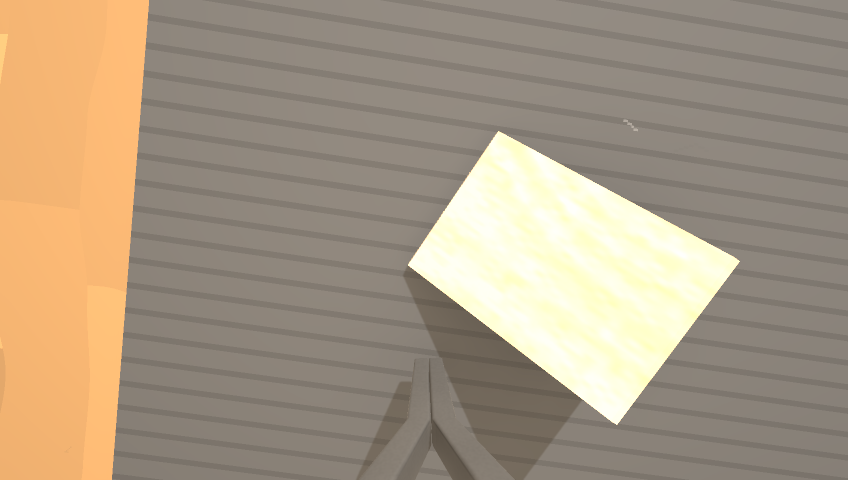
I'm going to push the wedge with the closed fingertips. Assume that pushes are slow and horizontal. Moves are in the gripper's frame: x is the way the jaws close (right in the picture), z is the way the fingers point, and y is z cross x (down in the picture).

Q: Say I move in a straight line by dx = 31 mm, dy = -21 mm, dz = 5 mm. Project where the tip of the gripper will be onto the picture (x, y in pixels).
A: (525, 302)

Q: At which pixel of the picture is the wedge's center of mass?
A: (568, 276)

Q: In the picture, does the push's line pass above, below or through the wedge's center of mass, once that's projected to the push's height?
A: Through it

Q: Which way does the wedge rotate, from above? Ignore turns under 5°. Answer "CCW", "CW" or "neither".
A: neither

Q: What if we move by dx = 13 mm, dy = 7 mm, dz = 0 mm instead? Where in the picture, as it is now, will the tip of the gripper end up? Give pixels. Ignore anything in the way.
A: (466, 387)

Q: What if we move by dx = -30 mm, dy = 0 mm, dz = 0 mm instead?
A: (335, 373)

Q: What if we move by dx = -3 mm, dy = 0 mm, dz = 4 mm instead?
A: (420, 362)
